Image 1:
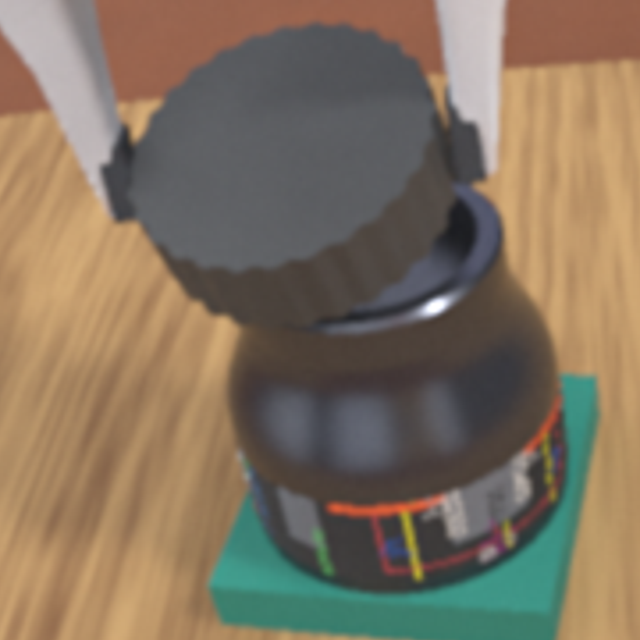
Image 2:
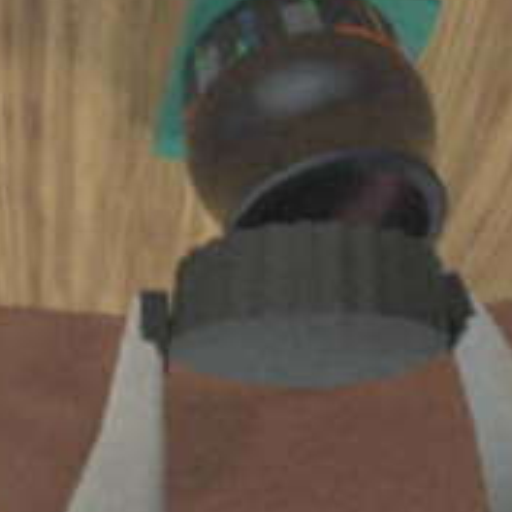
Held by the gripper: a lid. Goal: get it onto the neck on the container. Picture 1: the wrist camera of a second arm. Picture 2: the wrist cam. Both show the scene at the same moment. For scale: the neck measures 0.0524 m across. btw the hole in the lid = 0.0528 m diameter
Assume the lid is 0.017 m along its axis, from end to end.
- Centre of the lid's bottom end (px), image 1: [307, 199]
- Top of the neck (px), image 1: [364, 240]
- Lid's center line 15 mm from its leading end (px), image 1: [281, 147]
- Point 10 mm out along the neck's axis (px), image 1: [356, 196]
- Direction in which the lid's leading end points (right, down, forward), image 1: [0.19, 0.57, 0.80]
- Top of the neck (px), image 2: [339, 239]
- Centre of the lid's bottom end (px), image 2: [308, 279]
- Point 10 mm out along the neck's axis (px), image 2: [348, 273]
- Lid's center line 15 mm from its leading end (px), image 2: [307, 346]
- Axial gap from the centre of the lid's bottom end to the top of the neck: 10.6 mm
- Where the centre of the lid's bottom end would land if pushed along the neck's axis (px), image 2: [300, 243]
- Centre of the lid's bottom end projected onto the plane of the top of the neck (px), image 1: [317, 247]

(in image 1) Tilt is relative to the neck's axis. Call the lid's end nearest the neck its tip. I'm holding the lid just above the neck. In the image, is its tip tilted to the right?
Yes

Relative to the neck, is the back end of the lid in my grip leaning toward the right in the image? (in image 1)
No

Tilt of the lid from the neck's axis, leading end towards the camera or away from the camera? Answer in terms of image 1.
Away

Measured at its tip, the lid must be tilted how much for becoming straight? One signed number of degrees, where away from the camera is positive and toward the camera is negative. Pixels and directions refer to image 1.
-16°
